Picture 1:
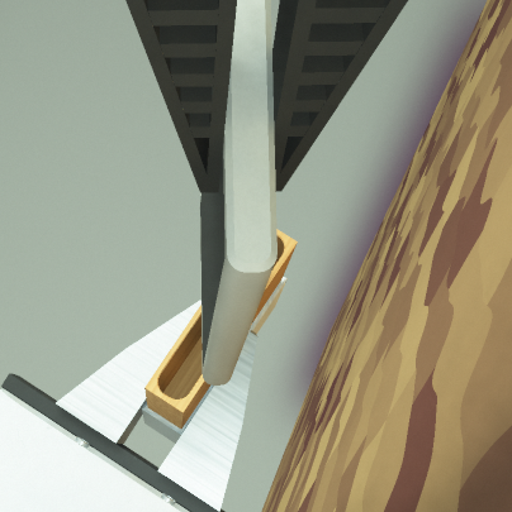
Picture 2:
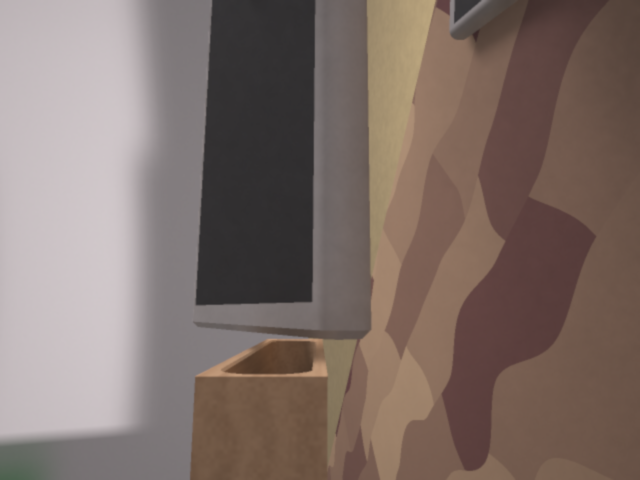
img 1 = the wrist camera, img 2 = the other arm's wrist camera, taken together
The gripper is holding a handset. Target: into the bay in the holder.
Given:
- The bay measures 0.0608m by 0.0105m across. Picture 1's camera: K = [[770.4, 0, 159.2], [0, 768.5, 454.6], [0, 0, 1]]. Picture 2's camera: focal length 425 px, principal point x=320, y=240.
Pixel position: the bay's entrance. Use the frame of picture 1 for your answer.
x=221, y=313
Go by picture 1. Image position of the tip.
x=215, y=290
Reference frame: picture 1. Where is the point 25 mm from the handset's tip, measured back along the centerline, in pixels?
x=221, y=260
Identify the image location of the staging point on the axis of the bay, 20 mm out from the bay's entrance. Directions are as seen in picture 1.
x=226, y=292
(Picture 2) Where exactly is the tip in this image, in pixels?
x=259, y=331
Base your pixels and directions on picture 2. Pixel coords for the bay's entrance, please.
x=285, y=350
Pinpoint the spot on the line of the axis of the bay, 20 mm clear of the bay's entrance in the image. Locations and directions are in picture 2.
x=286, y=240
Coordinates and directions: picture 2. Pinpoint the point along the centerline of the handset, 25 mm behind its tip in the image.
x=263, y=203
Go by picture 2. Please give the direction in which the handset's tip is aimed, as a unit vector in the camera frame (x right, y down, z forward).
[-0.01, 0.99, -0.17]
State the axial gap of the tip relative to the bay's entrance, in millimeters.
3.1
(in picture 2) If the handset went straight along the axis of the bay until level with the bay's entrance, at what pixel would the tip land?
x=258, y=348
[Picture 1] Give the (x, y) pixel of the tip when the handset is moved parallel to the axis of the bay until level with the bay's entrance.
x=214, y=293
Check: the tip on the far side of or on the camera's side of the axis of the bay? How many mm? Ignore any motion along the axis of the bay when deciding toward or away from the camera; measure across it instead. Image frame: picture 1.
5.8 mm to the far side
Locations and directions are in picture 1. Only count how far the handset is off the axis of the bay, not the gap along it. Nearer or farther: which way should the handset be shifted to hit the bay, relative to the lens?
Nearer
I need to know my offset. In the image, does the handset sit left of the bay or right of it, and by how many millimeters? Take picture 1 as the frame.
Left of it, 3.3 mm
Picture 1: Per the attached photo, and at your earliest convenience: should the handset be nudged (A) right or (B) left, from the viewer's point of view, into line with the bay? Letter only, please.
A
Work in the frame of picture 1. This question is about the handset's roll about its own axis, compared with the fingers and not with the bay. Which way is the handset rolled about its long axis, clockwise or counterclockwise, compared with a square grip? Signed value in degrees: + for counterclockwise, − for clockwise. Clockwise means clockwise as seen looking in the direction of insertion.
0
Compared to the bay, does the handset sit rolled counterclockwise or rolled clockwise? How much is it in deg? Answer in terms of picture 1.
34 degrees counterclockwise
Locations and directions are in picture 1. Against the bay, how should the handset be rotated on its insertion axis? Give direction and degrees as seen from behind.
Clockwise 34°
